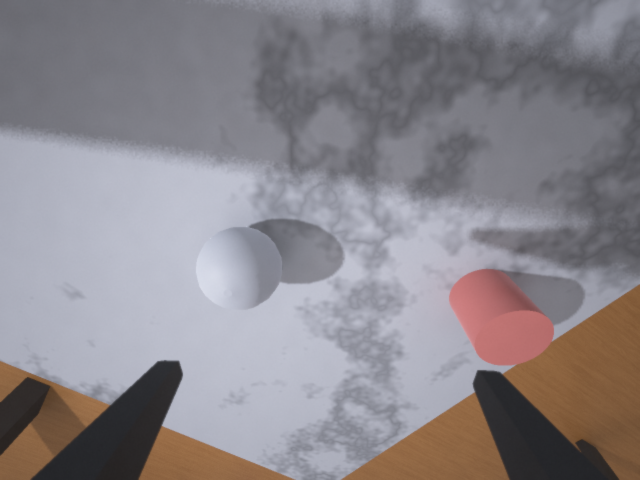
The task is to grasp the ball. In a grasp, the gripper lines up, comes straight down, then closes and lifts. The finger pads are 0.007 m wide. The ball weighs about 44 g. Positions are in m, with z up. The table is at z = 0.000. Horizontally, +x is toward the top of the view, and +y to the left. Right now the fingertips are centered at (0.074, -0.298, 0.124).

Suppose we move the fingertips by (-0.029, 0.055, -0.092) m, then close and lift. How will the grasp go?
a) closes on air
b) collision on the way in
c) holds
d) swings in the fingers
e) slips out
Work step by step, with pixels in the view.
Open fingertips: (171, 272) and (307, 275)
Their height above the table: 0.032 m
Way in: clear.
The fingers overlap it by 0.020 m from their tips.
Width at the pads: 0.049 m
Once gripped, the pads press on it about 10° from head-on.
Weight: about 44 g
Center of mass: (240, 267), 0.001 m horizontally from the middle of where it's gripped
The pads can hold that.
Answer: c

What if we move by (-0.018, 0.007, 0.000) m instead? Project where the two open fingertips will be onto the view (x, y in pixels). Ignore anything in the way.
(172, 406) and (438, 415)

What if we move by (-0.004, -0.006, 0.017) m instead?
(177, 439) and (530, 453)
